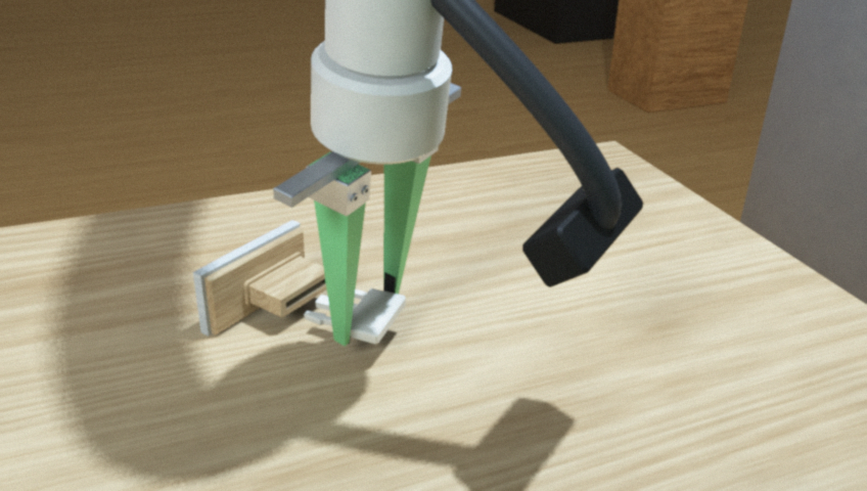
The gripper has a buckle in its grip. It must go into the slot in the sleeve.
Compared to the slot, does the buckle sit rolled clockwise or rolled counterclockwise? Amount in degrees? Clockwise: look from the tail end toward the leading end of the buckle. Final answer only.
Counterclockwise, 5.2°
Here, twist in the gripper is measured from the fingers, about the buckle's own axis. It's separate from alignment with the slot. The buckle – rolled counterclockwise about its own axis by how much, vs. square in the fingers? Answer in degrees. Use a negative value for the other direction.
-0.2
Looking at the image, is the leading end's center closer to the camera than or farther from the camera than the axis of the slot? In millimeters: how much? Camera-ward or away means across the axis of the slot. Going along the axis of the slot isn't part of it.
Closer, 4 mm
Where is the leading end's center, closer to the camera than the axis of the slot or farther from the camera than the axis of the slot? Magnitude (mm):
Closer, 4 mm
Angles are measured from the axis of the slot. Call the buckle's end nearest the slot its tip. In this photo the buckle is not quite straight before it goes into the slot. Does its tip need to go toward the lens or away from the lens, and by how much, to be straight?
Away from the lens, 8.7°
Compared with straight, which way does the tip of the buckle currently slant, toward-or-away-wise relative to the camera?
Toward the camera
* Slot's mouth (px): [307, 293]
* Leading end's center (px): [318, 300]
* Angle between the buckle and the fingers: 82.2°
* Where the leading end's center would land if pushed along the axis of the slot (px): [302, 293]
